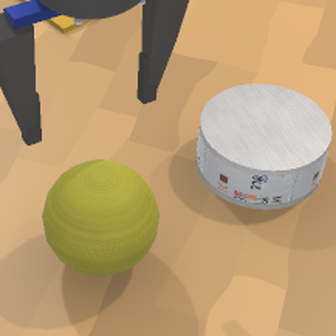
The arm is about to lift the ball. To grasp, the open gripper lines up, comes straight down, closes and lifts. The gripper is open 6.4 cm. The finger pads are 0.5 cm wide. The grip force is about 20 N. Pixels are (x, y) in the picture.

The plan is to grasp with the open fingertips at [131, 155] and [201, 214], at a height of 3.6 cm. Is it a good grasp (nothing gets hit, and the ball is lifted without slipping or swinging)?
No
